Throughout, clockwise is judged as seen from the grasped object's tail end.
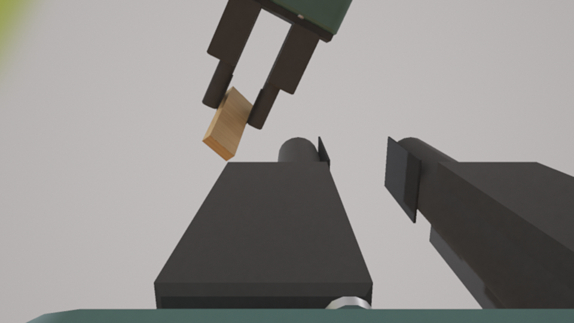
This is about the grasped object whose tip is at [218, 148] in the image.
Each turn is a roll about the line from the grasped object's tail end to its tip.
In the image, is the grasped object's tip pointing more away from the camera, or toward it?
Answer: Toward
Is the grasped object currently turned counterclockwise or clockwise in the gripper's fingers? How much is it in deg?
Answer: Counterclockwise, 23°
